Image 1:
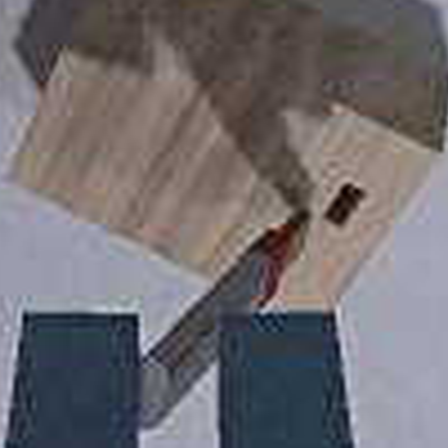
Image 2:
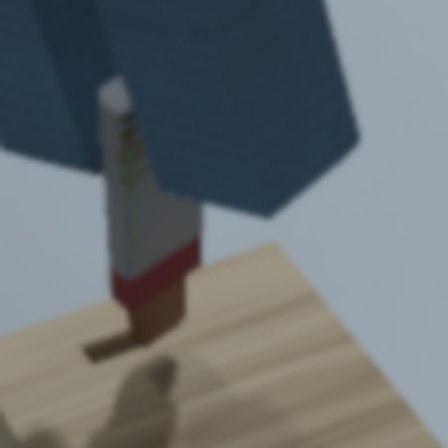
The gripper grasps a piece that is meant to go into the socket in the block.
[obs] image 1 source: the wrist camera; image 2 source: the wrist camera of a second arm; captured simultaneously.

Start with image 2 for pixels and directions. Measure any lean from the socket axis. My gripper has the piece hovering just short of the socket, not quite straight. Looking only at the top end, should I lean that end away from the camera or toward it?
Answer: Away from the camera.
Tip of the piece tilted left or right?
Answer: Left
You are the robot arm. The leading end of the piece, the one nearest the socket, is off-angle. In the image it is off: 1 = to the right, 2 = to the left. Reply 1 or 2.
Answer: 2
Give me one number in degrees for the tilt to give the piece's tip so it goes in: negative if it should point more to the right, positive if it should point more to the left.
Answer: -2.7°
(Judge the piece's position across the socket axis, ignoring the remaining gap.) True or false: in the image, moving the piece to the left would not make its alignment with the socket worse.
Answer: True
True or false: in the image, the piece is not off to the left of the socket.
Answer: True
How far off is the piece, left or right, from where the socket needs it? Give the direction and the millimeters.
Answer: 5 mm right
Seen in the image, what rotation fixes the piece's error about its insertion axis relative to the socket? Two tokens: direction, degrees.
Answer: clockwise 14.0
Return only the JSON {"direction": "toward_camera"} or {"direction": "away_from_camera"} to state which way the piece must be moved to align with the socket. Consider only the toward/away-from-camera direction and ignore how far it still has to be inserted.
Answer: {"direction": "away_from_camera"}
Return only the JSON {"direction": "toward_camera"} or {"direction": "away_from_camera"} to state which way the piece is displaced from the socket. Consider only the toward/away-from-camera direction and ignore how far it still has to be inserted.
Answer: {"direction": "toward_camera"}
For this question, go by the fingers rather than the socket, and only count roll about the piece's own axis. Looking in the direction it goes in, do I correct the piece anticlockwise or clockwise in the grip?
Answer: anticlockwise
